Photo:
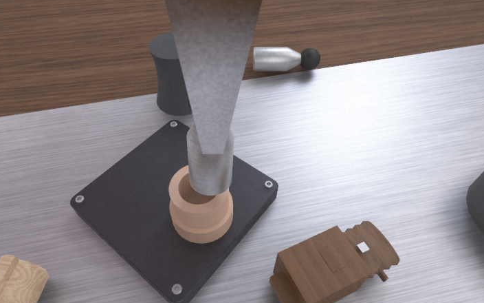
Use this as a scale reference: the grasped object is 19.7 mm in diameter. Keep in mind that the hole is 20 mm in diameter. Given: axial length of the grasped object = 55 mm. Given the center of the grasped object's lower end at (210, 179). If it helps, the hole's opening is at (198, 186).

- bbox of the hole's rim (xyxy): [178, 170, 219, 204]
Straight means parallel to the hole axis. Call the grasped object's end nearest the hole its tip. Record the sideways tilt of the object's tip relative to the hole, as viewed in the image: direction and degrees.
Left, 4°
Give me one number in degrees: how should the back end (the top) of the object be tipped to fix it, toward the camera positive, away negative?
+6°
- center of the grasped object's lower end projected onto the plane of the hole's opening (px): (211, 188)
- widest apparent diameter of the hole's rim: 41 px
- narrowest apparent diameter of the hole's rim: 34 px
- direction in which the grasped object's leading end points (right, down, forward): [-0.02, 0.74, 0.67]
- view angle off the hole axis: 34°
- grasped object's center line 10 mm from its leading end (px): (210, 164)
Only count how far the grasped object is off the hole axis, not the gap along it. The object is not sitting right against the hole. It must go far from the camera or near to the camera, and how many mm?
Far from the camera, by 2 mm.
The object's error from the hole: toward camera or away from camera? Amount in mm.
Toward camera, 2 mm.
